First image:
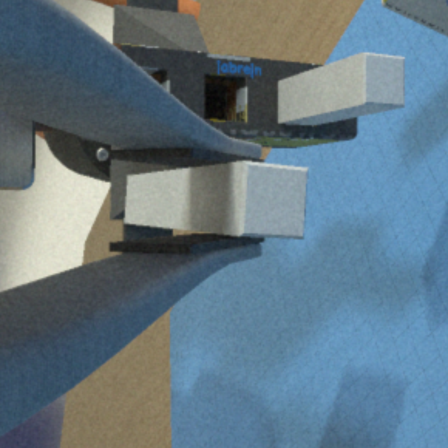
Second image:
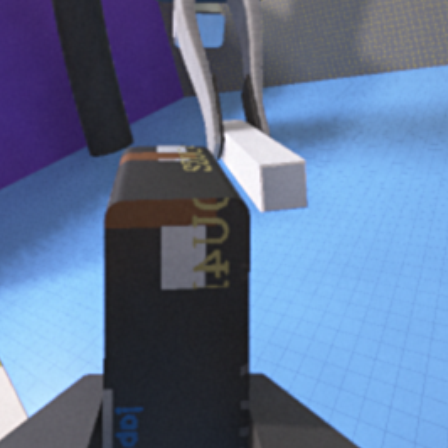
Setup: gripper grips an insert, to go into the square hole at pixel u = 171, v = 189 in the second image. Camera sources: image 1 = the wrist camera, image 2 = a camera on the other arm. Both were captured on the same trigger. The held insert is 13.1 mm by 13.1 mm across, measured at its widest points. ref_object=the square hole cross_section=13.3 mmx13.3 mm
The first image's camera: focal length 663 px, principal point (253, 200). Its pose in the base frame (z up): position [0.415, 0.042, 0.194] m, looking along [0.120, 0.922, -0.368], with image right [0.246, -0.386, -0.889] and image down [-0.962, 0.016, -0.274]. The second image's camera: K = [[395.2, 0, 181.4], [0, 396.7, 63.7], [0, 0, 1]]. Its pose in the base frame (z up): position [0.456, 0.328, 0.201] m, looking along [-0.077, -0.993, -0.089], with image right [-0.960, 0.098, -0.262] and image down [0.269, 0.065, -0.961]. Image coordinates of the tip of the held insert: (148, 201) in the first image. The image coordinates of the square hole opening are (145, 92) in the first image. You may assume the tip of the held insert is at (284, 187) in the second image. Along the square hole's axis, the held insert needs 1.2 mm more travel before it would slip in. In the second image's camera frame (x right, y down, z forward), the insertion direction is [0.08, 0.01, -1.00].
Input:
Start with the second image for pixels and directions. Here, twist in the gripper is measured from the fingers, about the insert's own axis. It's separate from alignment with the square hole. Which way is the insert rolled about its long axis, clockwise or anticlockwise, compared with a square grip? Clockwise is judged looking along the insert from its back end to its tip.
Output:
clockwise

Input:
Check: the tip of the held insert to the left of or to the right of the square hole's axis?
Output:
right

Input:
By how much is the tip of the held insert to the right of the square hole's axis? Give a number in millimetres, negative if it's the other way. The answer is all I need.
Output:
30.9

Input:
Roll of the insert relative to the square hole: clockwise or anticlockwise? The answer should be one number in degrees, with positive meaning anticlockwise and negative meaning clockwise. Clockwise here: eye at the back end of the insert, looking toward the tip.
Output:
-4
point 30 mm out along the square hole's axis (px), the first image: (181, 73)
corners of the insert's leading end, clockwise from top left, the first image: (129, 178), (169, 181), (166, 223), (126, 220)
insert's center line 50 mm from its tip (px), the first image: (217, 201)
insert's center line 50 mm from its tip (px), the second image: (241, 147)
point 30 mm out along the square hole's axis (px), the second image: (166, 160)
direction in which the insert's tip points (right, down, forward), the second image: [0.08, 0.01, -1.00]
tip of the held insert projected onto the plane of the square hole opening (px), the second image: (285, 188)
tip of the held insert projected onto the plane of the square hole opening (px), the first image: (147, 201)
